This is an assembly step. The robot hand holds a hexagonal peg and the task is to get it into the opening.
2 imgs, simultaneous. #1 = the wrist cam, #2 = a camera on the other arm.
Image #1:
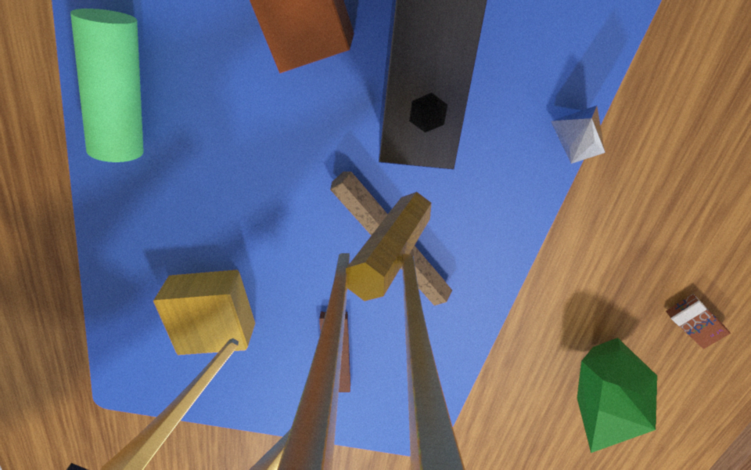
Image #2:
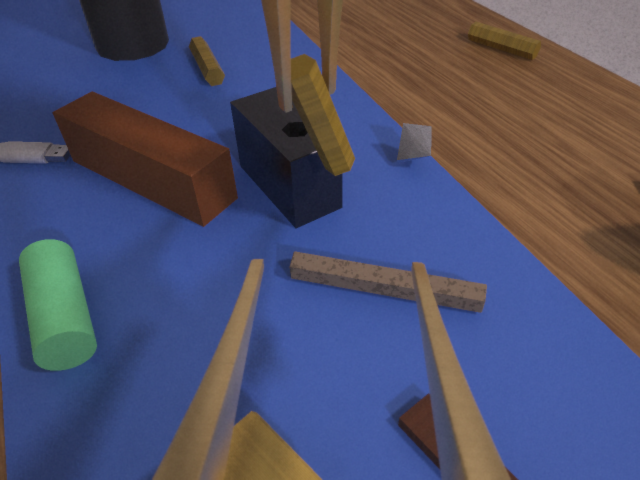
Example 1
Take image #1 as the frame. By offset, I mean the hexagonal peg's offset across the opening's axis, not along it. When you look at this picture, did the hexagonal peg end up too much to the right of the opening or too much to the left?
left
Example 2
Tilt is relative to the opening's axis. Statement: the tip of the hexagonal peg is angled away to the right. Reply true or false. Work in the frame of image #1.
true
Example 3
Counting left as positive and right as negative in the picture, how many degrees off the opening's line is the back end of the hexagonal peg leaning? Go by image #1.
19°
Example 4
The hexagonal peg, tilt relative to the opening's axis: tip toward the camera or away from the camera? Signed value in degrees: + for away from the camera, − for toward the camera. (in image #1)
7
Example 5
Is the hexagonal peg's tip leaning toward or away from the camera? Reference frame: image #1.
It's leaning away from the camera.
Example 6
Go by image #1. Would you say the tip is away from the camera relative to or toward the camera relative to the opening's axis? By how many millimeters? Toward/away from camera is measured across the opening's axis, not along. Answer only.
away, 37 mm
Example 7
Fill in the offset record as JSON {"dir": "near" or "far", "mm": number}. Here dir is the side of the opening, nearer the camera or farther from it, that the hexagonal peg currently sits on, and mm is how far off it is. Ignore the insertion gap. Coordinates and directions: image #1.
{"dir": "far", "mm": 37}
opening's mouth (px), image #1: [428, 113]
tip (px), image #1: [415, 208]
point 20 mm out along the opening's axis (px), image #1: [432, 131]
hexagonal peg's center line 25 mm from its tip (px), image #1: [396, 236]
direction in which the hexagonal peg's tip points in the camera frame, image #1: [0.35, -0.46, 0.82]
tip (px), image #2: [340, 163]
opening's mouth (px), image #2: [296, 129]
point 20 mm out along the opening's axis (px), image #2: [294, 94]
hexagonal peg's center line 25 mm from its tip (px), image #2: [323, 125]
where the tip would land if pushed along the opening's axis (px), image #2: [340, 167]
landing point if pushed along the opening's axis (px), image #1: [415, 205]
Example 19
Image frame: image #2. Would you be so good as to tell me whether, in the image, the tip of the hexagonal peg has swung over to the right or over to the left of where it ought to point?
It has swung 17° over to the right.
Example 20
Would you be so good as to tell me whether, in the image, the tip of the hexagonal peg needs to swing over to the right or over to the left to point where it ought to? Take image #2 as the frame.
It needs to swing 17° over to the left.
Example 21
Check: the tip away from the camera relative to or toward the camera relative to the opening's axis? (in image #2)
toward
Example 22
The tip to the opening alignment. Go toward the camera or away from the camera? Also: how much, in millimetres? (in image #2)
away, 33 mm
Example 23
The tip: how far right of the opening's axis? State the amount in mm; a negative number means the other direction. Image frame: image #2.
21
